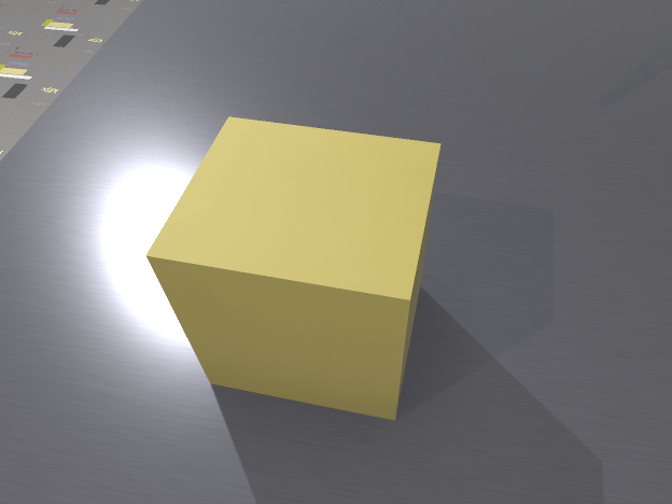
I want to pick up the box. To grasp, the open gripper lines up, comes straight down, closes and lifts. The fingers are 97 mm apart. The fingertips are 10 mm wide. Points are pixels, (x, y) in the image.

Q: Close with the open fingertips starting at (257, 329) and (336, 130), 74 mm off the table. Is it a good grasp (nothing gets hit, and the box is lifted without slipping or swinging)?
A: Yes.
